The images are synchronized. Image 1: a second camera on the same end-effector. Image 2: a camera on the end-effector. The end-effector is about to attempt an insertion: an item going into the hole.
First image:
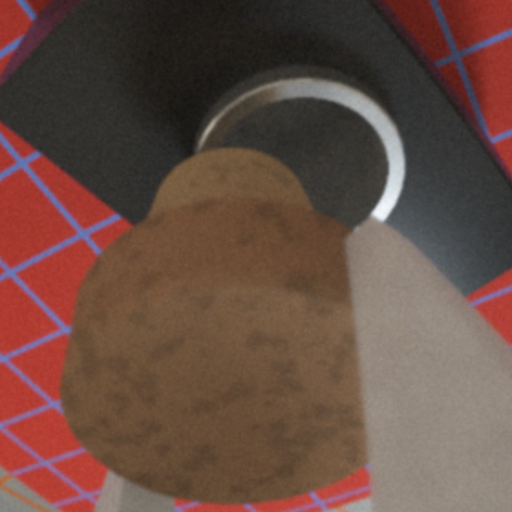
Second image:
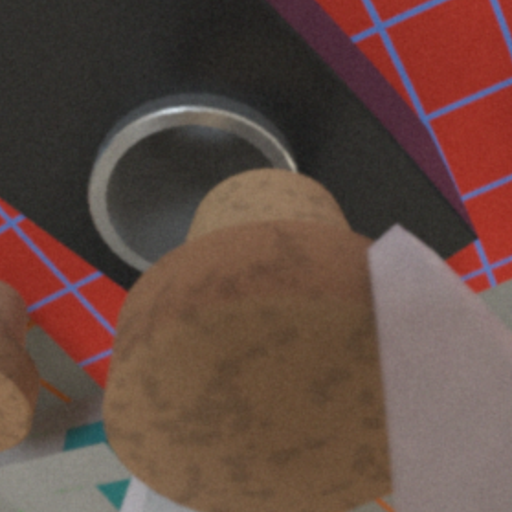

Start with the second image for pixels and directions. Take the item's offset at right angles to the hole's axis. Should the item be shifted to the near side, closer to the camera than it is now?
No

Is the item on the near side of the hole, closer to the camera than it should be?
Yes

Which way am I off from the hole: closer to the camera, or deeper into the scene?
Closer to the camera.

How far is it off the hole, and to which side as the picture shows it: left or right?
12.3 mm to the right

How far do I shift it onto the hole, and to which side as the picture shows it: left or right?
12.3 mm to the left

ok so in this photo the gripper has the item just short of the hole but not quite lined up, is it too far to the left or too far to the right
too far to the right
